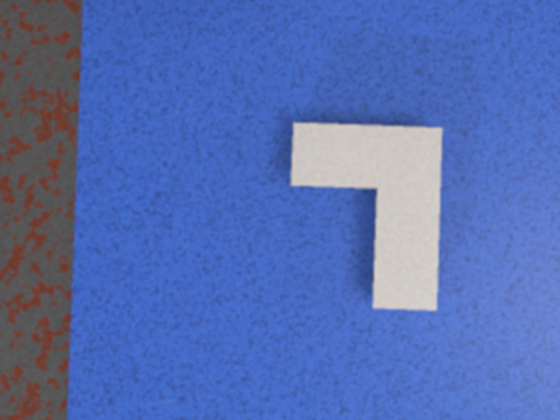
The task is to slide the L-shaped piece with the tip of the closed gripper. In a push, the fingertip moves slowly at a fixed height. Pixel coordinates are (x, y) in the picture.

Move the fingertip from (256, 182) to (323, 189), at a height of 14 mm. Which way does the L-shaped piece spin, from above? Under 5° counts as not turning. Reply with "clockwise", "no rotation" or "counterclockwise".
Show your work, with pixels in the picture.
In the picture, it goes mostly right.
The center of mass is at (384, 196).
The push's line passes through the center of mass.
Pushing right, through the center of mass, slides it with almost no turn.
Answer: no rotation
